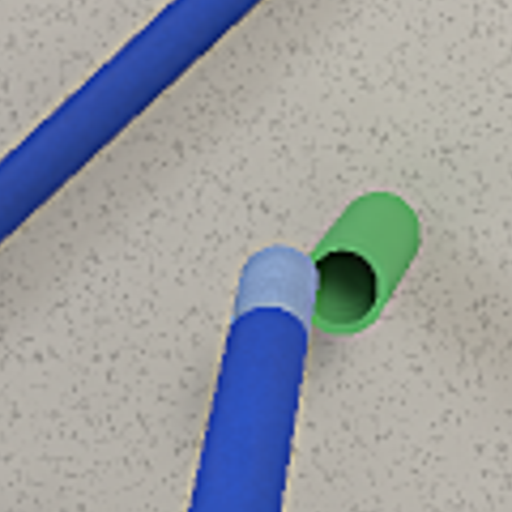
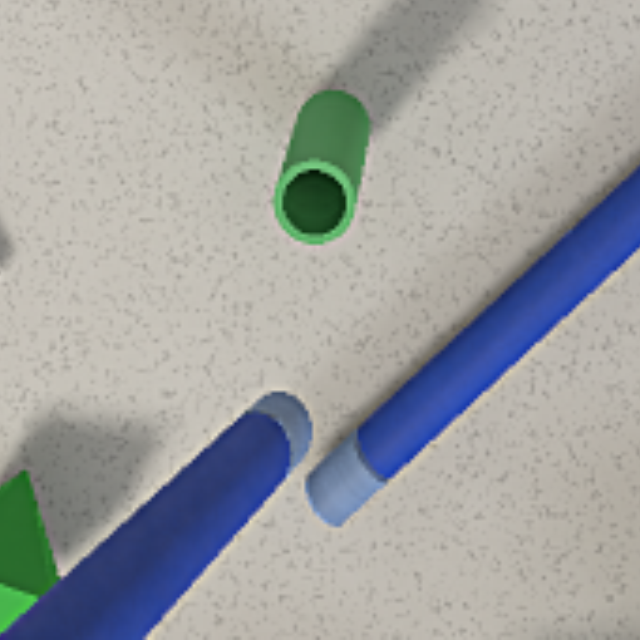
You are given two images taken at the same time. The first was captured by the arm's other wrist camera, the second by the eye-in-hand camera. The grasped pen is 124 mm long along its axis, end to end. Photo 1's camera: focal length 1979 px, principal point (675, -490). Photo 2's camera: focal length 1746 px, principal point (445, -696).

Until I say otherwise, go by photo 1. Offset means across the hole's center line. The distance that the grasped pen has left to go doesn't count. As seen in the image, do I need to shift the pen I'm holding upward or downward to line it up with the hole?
downward
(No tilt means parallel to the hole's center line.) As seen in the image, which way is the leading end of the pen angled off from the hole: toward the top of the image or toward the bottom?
top
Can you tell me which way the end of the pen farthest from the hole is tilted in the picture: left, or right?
Right
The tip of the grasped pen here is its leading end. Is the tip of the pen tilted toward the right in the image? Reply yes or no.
no
